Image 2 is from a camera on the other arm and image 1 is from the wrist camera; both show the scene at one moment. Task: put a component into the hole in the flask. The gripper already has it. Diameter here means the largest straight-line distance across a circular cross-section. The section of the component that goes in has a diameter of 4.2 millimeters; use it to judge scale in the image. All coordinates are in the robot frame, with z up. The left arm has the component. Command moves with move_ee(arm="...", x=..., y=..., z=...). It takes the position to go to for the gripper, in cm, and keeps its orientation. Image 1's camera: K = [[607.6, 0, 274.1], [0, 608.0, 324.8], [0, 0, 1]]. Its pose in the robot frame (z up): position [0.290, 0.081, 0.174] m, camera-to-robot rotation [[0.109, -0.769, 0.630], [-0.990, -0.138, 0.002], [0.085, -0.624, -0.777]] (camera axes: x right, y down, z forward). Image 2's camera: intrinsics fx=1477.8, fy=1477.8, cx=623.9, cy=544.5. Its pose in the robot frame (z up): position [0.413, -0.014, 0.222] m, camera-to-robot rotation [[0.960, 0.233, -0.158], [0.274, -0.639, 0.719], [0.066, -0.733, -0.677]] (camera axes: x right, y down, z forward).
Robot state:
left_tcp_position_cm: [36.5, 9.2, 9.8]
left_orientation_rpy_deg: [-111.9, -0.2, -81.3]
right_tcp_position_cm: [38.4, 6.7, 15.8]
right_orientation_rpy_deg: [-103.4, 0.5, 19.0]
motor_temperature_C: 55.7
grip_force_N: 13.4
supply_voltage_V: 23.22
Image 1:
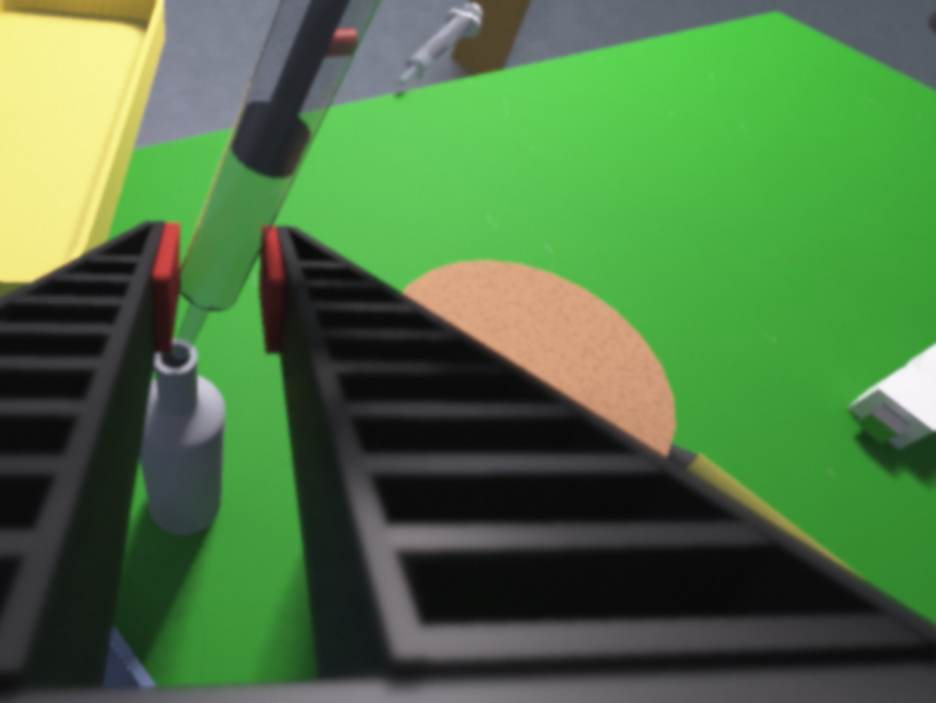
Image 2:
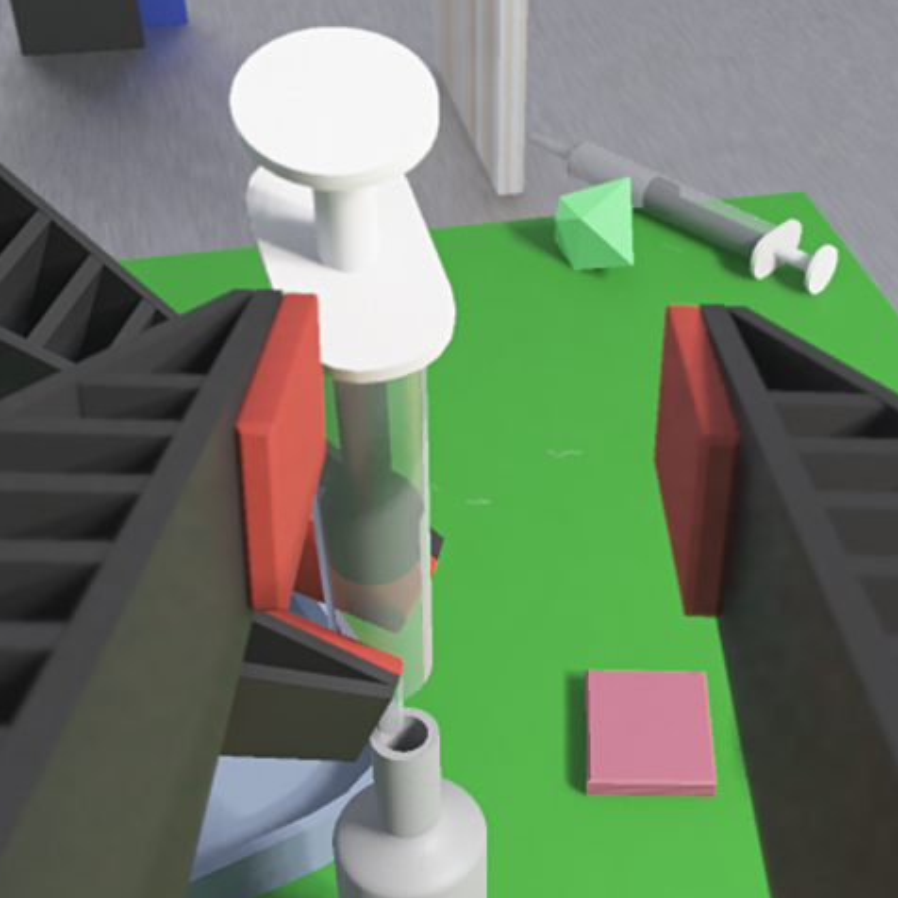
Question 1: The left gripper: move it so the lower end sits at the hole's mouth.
move_ee(arm="left", x=36.6, y=9.3, z=9.5)

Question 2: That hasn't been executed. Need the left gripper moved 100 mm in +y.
move_ee(arm="left", x=36.5, y=19.2, z=9.8)
